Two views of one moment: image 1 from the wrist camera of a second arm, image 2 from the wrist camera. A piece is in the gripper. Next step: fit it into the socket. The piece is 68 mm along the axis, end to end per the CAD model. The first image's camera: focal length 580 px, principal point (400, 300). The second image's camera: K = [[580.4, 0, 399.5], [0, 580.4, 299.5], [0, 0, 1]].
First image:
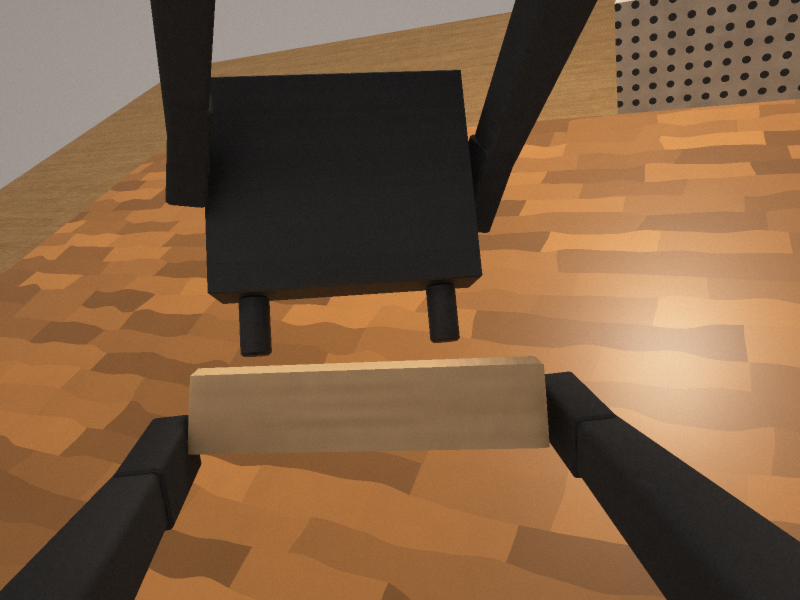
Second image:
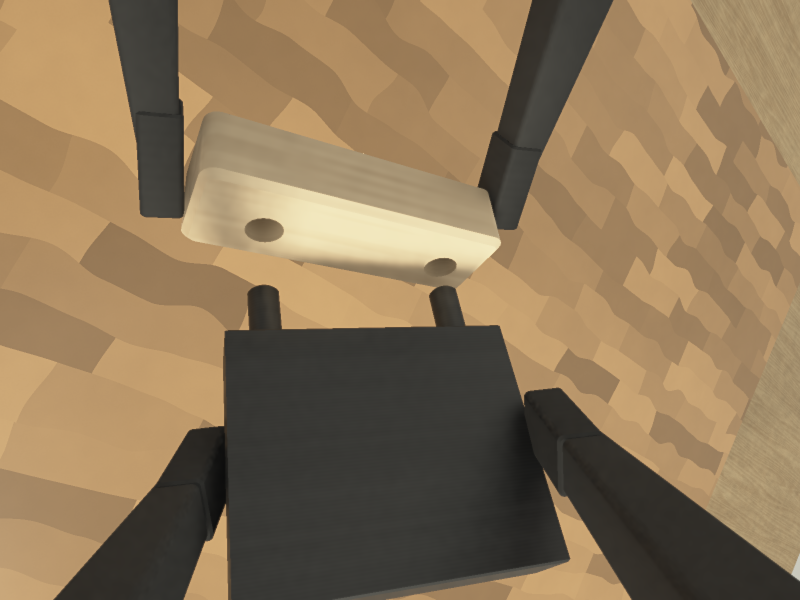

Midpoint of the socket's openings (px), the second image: (358, 250)
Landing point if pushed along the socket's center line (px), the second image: (355, 275)
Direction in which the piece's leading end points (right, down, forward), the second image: [-0.18, -0.84, 0.51]
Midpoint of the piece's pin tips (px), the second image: (357, 291)
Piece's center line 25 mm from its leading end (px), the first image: (345, 247)
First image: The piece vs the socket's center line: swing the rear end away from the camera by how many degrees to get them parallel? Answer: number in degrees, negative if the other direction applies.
1
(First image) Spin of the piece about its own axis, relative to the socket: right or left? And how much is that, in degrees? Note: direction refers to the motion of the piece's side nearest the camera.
12 deg right
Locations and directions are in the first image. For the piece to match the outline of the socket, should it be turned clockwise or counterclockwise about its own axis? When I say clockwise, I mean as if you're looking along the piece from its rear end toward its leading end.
Clockwise
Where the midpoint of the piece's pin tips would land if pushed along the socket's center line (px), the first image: (352, 369)
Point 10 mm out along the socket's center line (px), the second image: (362, 285)
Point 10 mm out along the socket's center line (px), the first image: (358, 321)
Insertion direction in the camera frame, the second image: [-0.12, -0.85, 0.51]
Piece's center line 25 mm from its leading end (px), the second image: (372, 384)
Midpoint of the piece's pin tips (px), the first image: (352, 348)
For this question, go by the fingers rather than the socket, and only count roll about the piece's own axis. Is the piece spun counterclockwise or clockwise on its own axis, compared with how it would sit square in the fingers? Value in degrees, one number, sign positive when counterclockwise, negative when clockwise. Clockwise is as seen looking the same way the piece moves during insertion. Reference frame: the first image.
-16
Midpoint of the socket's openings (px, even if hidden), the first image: (359, 366)
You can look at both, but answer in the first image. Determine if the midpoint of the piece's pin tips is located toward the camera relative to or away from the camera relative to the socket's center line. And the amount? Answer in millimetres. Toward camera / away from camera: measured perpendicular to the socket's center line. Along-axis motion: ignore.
10.3 mm away
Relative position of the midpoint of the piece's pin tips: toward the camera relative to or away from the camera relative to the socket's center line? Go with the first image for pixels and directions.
Away
